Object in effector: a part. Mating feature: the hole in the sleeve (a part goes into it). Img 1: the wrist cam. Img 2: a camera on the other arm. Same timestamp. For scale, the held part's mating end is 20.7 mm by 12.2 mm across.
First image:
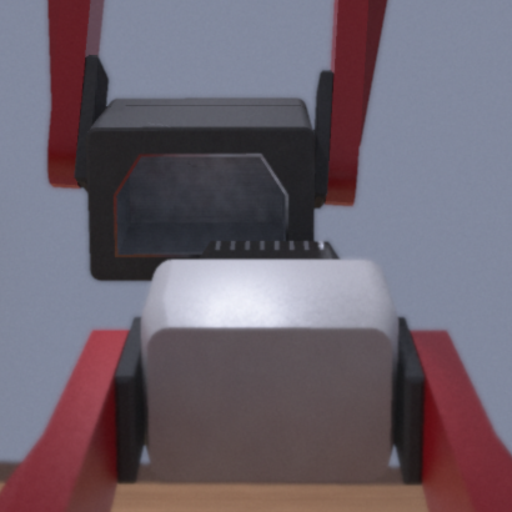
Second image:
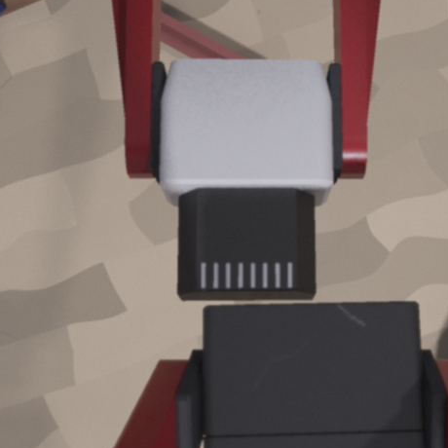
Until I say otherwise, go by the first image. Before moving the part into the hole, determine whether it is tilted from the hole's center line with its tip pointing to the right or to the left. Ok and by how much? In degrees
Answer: 1 deg right
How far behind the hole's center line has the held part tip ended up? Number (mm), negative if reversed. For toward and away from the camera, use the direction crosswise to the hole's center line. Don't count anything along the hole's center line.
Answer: +9.1
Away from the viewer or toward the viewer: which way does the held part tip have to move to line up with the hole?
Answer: Toward
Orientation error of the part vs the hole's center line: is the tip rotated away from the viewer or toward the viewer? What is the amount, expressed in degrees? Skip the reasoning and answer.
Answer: 1 deg toward
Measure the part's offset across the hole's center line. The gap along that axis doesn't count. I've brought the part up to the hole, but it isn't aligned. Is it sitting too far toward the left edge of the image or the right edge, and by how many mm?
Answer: The right edge, 9.1 mm
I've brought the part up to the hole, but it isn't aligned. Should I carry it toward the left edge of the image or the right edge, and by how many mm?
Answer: The left edge, 9.1 mm
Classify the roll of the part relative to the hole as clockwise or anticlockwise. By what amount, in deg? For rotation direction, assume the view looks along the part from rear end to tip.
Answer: 0 deg
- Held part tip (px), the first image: (269, 287)
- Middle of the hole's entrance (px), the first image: (201, 205)
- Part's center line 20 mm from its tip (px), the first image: (269, 348)
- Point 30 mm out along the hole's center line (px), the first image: (187, 279)
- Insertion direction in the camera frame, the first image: [-0.01, -0.19, 0.98]
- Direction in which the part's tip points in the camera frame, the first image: [0.01, -0.20, 0.98]
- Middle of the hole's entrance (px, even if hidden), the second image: (307, 309)
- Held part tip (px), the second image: (247, 296)
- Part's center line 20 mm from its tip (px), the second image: (247, 167)
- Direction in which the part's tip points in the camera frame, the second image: [0.01, 0.98, -0.22]
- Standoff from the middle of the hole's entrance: 3.2 mm
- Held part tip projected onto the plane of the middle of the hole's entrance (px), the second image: (247, 317)
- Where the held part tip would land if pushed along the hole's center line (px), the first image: (269, 280)
